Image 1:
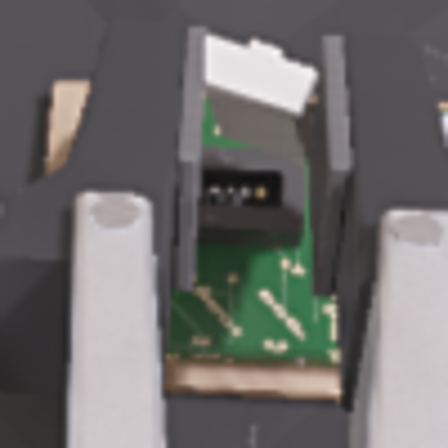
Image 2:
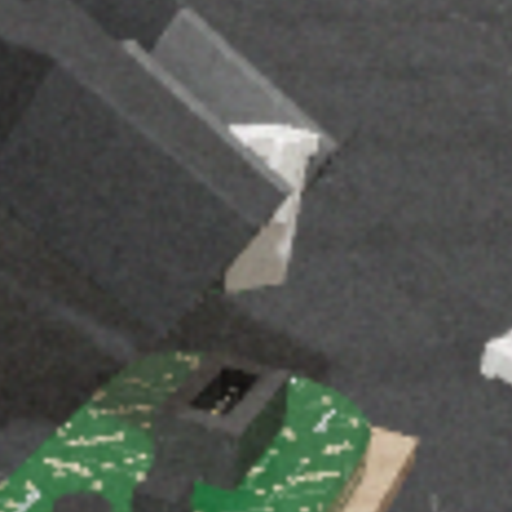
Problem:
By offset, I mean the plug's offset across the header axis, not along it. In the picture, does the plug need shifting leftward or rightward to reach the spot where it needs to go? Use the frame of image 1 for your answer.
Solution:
It needs shifting leftward.

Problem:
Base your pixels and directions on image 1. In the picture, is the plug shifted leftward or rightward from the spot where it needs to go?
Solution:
It's shifted rightward.

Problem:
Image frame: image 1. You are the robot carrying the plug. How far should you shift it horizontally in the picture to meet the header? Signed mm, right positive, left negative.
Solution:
-2.8 mm

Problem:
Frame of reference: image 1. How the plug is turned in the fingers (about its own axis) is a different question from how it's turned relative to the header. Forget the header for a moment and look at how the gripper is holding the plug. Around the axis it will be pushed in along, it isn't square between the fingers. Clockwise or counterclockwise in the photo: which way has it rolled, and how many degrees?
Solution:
clockwise, 20 degrees

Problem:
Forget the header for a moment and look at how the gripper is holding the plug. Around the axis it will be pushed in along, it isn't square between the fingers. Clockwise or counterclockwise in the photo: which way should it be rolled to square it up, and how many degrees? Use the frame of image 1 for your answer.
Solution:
counterclockwise, 20 degrees

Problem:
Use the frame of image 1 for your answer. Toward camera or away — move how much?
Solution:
1.7 mm toward the camera.

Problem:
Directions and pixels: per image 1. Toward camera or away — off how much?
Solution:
1.7 mm away from the camera.

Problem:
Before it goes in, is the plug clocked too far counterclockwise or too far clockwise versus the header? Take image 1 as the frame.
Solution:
clockwise

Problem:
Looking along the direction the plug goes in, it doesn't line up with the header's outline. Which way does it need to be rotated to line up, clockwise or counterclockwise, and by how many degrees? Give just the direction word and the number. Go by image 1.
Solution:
counterclockwise 20

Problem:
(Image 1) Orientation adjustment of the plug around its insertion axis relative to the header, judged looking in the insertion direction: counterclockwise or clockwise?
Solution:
counterclockwise

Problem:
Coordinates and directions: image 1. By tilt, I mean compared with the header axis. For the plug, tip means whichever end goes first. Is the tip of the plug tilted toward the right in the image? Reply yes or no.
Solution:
yes
